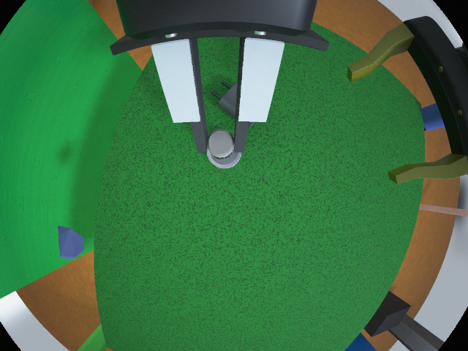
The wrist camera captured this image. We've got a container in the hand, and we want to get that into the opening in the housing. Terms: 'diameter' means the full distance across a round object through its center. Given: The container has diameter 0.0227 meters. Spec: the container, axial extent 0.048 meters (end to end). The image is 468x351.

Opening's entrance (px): (224, 150)
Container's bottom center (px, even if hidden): (221, 149)
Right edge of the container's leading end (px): (230, 149)
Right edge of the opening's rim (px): (238, 150)
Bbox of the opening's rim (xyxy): [210, 136, 238, 164]
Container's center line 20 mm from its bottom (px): (221, 146)
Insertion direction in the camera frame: [-0.01, 0.01, 1.00]
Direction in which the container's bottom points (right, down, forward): [-0.02, -0.05, 1.00]
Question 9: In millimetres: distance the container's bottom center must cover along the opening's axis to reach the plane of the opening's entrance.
Can't tell exactly when looking along the axis: probably 0 to 19 mm. A look from the side would settle it.
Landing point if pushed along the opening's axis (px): (222, 150)
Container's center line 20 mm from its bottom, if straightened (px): (221, 145)
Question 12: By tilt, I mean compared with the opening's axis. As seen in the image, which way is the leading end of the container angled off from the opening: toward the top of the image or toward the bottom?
top
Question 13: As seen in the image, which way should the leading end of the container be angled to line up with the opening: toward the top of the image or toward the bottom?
bottom
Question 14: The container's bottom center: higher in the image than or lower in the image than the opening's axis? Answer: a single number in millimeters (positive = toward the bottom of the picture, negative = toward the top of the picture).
-0.1
